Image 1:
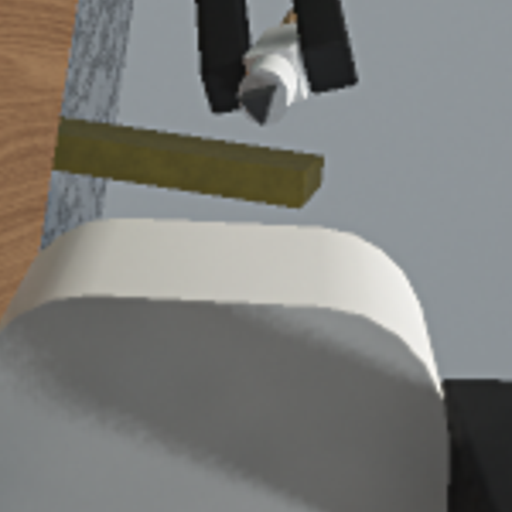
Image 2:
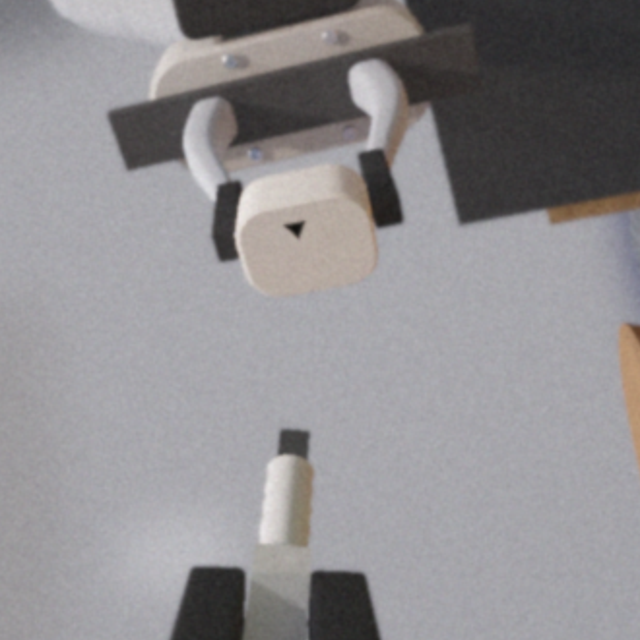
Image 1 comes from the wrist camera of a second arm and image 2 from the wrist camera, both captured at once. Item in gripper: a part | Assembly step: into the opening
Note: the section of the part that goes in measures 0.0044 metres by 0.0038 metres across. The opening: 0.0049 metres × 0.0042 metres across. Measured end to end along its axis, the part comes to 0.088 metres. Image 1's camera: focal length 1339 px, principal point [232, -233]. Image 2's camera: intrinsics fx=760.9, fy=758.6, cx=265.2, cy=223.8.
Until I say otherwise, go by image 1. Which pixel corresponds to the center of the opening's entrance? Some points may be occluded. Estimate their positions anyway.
[236, 306]

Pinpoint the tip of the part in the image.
[257, 107]

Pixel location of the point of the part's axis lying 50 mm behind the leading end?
[291, 48]

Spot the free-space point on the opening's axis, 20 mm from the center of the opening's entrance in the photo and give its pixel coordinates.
[245, 220]

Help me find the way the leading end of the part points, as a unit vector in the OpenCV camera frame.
[-0.12, -0.06, -0.99]

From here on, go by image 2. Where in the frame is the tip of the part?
[294, 434]

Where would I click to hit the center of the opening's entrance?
[296, 228]

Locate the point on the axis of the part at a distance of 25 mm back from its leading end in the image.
[279, 594]

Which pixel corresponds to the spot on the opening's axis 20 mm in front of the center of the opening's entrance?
[295, 277]

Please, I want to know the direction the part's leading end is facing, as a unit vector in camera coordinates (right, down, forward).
[0.11, -0.53, 0.84]

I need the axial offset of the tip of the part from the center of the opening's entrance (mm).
63 mm

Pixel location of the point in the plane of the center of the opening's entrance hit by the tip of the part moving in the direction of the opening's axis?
[295, 228]

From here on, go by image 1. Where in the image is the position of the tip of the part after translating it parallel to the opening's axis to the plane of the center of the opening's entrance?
[237, 306]

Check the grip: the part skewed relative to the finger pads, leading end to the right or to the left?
left

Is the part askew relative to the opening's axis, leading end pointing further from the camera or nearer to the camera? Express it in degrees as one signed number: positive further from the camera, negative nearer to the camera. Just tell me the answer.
-2.2

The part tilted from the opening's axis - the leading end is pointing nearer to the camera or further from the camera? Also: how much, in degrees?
nearer, 2.2°

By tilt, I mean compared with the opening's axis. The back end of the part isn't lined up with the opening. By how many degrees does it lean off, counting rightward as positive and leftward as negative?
+4.9°

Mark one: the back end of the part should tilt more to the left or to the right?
left

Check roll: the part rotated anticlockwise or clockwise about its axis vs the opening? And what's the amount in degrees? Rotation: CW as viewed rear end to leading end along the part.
clockwise, 15.5°
